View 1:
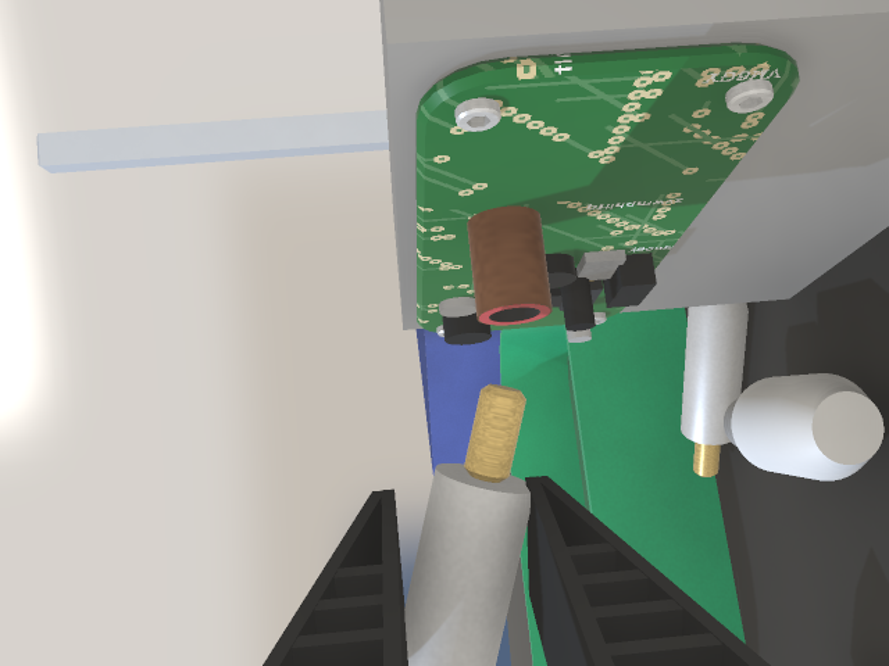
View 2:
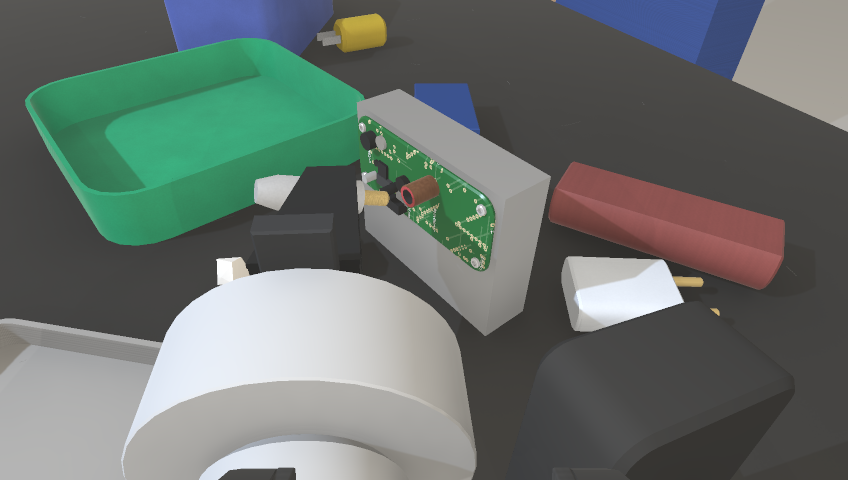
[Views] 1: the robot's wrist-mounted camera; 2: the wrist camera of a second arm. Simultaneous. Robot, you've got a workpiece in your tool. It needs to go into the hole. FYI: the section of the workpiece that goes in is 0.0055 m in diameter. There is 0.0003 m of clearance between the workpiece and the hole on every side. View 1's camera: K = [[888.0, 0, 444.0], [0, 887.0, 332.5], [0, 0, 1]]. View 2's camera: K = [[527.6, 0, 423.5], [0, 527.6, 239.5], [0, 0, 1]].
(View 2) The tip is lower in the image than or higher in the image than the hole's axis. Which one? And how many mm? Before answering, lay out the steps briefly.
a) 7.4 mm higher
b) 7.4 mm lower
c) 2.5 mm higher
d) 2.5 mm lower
Tip at (387, 198), hole at (407, 196)
Gap along the axis ≈ 8.4 mm
Pushed straight in, it lands at (405, 190)
Its miss has a component of 6.5 px up in the image
Scale that way ≈ 2.64 px/mm
Offset = 6.5 / 2.64 = 2.5 mm
So: c

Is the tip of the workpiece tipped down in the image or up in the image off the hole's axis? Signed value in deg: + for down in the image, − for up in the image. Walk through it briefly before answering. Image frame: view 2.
Tip at (387, 198)
30 mm back along its center line: (307, 194)
If it were straight, that would be at (316, 230)
The difference has a component of 37.0 px up in the image
At about 2.92 px/mm, that's 37.0 / 2.92 = 12.7 mm
Its rear end leans asin(12.7 / 30) = 25° that way, so its tip points down in the image
So: +25

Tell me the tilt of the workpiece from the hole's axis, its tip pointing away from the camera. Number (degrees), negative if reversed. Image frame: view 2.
-3
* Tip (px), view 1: (505, 387)
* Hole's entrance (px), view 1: (514, 314)
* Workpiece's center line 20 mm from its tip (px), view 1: (469, 550)
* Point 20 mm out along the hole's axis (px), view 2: (364, 216)
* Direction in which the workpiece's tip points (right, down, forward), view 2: [0.90, 0.02, 0.44]
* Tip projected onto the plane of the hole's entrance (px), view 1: (497, 319)
